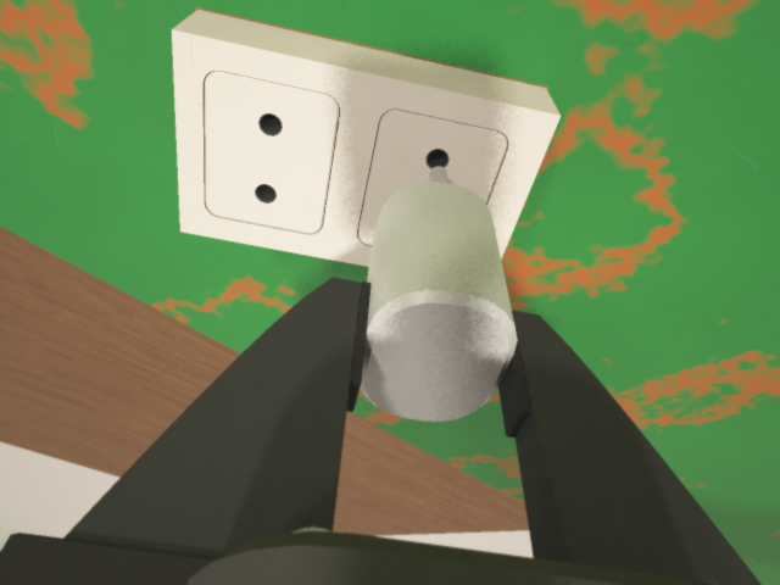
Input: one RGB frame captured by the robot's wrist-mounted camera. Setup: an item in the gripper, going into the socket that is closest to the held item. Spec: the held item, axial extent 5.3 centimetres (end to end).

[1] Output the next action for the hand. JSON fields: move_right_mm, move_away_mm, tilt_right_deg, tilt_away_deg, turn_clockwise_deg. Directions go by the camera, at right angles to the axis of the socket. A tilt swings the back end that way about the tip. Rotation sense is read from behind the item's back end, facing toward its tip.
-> {"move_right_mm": 0.0, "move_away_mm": -0.2, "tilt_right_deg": 0, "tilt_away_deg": 0, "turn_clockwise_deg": 0}

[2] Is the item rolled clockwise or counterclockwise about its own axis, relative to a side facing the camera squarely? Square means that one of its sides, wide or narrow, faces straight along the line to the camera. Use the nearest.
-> Clockwise

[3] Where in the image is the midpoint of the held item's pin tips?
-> (428, 207)

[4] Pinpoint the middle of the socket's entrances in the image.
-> (427, 193)

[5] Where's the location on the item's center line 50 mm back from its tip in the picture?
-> (433, 354)

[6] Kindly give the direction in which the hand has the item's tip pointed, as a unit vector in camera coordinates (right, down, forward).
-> [0.04, -0.63, 0.78]

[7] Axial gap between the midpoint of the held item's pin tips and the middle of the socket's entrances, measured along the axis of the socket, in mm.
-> 7.0 mm

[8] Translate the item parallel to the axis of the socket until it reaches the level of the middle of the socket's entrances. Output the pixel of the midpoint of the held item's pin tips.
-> (427, 193)

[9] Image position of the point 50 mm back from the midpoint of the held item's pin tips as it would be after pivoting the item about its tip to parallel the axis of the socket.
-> (433, 354)

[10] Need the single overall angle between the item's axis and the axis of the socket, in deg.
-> 0°

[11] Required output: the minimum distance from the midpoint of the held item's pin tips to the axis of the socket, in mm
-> 0.2 mm
